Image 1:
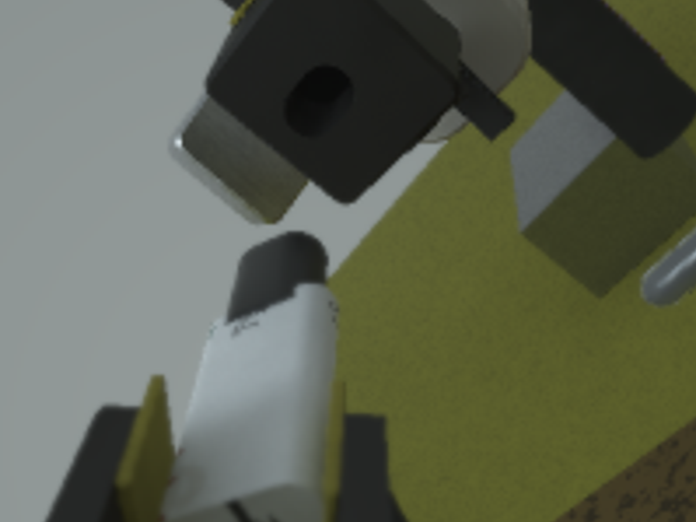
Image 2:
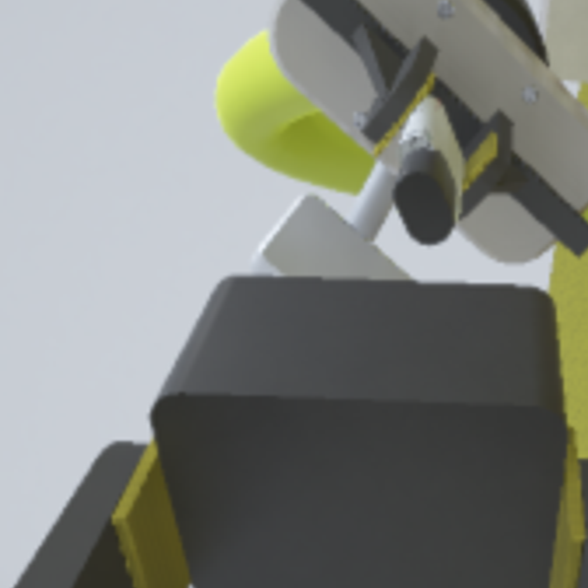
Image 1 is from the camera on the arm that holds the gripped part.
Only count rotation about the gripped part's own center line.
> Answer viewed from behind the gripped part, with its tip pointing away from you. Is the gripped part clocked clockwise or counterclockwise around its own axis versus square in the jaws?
Counterclockwise
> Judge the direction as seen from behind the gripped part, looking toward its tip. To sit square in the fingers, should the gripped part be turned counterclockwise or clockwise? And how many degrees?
25.9° clockwise
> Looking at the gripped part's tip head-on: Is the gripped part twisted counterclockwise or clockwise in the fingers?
Clockwise
